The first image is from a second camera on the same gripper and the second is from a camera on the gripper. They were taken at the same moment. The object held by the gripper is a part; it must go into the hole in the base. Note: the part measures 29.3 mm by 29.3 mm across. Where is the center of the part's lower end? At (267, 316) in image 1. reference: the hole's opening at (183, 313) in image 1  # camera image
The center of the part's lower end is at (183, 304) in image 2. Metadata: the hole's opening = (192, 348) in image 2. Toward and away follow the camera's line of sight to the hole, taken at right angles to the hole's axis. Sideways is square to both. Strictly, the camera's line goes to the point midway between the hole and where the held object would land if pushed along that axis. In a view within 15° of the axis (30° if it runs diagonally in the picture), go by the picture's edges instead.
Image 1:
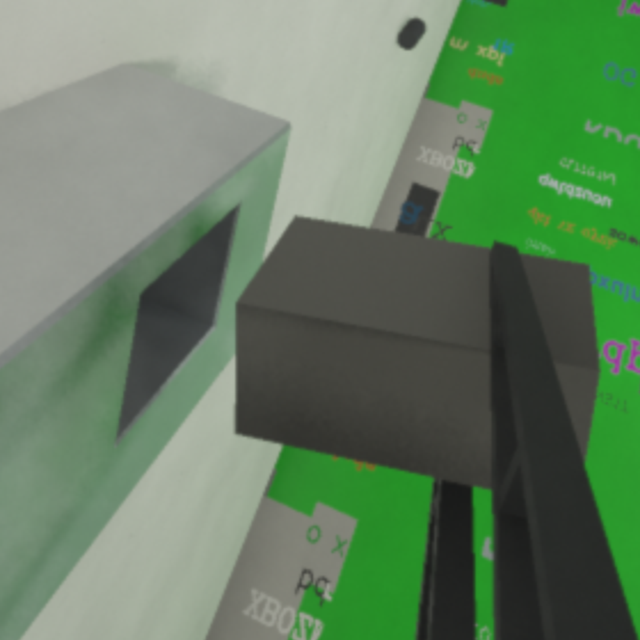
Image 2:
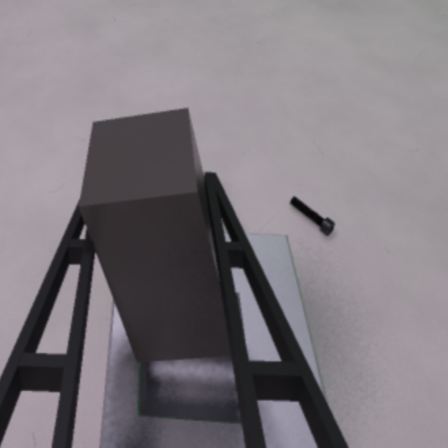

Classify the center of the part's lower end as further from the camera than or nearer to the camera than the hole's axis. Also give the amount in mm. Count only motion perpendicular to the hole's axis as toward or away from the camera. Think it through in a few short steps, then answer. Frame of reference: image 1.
Image 1: tip at (267, 316), hole at (183, 313)
Image 2: tip at (183, 304), hole at (192, 348)
Let g be the gap along the axis, d the offset away from image 1's camera, and s the offset downward in image 1
s ≈ -5.2 mm
In image 1 it looks 15.5 mm out along the axis: 0.94 g + 0.34 d + 0.01 s = 15.5
In image 2 it looks -2.9 mm across the axis (right is positive): 0.66 d + 0.75 s = -2.9
Solving: g = 16.0 mm, d = 1.5 mm
=> 1.5 mm further
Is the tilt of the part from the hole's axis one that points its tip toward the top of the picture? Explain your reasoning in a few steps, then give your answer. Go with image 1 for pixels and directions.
Tip at (267, 316)
50 mm back along its center line: (508, 362)
If it were straight, that would be at (499, 411)
The difference has a component of 49.2 px toward the top of the picture
At about 5.79 px/mm, that's 49.2 / 5.79 = 8.5 mm
Its rear end leans asin(8.5 / 50) = 10° that way, so its tip points toward the bottom of the picture
=> No
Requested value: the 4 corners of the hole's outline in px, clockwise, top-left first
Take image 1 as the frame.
(142, 293), (240, 203), (215, 327), (116, 444)
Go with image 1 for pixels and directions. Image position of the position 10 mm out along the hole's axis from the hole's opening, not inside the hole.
(227, 331)
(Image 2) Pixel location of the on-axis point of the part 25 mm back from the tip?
(167, 251)
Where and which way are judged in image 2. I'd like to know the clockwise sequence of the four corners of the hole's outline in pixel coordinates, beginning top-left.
(143, 290), (237, 294), (254, 422), (139, 413)
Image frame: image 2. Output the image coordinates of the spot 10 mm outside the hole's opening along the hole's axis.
(192, 332)
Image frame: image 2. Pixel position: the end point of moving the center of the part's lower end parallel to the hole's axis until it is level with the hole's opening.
(183, 331)
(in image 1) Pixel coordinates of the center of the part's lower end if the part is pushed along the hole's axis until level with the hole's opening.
(199, 288)
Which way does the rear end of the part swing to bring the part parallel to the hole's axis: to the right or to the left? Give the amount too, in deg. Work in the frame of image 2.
10 degrees right
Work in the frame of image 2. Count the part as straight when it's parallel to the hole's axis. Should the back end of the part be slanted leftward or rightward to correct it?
It should be slanted rightward.
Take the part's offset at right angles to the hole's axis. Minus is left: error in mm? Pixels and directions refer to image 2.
-2.8 mm
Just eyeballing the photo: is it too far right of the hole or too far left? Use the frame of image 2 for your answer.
It's too far left.
